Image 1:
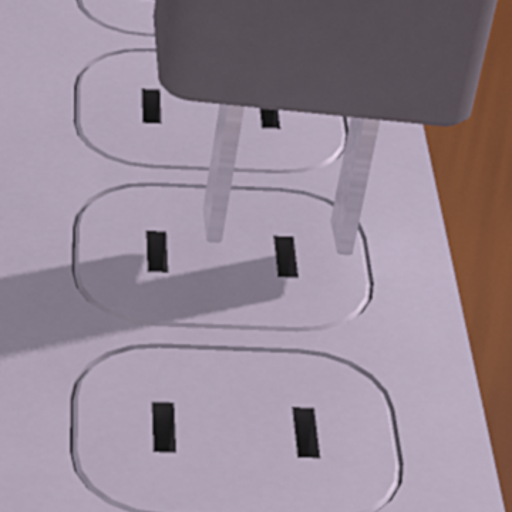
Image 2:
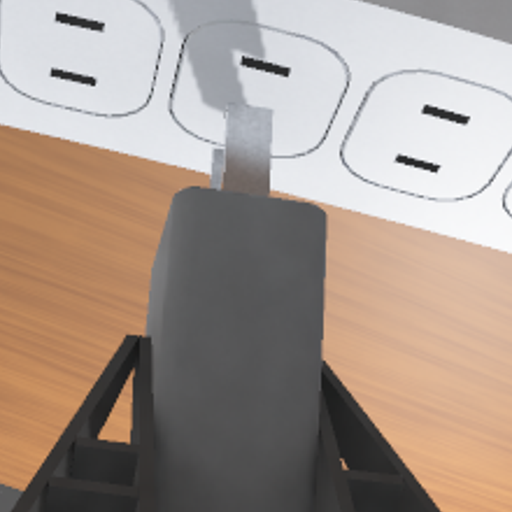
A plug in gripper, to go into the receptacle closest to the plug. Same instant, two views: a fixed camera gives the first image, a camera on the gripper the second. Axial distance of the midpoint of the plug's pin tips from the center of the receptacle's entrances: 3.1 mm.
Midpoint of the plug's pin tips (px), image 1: (276, 234)
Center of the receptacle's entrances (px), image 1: (221, 254)
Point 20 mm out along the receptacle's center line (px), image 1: (240, 80)
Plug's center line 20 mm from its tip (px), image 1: (310, 46)
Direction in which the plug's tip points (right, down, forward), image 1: [-0.12, 0.83, 0.54]
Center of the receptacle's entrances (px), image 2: (256, 93)
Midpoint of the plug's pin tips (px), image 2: (241, 129)
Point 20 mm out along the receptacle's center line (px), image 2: (234, 211)
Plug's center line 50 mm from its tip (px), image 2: (217, 469)
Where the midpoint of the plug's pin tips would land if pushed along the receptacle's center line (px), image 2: (244, 112)
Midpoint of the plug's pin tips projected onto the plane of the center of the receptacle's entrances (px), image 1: (272, 260)
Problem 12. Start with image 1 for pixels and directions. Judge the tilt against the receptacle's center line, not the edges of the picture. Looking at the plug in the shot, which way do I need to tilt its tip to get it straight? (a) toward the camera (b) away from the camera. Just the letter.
b
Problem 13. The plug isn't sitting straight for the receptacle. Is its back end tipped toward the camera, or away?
Away
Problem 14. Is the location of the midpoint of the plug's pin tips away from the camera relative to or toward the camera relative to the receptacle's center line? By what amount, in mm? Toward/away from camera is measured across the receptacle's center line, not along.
0 mm
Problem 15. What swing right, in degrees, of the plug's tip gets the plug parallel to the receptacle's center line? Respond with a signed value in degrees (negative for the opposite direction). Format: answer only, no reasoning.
3
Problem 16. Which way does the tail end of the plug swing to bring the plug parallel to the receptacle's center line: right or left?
Left
